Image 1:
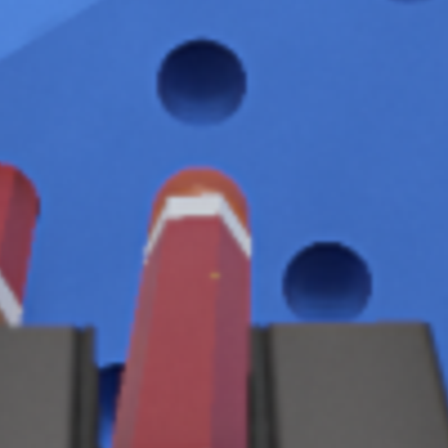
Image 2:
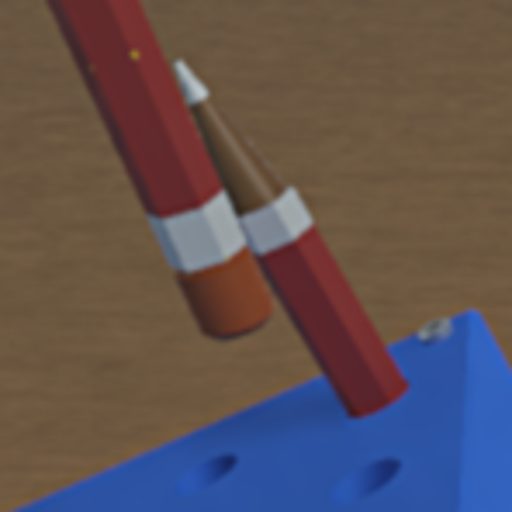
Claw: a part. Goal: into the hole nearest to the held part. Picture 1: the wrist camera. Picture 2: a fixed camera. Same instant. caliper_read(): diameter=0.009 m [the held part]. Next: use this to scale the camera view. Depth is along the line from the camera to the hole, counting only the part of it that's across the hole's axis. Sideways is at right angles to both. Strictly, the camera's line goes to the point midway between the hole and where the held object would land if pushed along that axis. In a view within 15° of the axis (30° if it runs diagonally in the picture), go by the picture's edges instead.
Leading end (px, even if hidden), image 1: (200, 214)
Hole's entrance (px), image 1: (201, 83)
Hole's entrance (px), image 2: (365, 480)
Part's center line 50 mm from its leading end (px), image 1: (184, 409)
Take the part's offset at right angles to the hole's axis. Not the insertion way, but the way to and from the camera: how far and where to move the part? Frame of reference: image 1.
4.8 mm closer to the camera
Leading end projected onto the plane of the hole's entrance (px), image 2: (338, 482)
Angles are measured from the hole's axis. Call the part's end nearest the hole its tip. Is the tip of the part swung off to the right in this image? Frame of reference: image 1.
Yes.
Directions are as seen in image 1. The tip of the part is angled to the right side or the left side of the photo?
It is angled to the right side.
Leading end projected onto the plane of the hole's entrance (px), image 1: (195, 128)
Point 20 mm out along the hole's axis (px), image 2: (279, 340)
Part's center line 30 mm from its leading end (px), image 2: (129, 81)
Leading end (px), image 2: (241, 325)
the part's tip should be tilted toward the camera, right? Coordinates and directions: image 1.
yes
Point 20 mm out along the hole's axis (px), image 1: (206, 153)
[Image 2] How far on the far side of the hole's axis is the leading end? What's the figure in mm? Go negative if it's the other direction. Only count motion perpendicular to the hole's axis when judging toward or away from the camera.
3.9
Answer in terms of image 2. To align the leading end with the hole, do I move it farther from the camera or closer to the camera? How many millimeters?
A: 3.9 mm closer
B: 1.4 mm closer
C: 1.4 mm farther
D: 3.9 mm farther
A
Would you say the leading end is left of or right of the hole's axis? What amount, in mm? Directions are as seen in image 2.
Left, 2.8 mm
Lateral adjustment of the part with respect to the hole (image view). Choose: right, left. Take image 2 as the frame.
Right
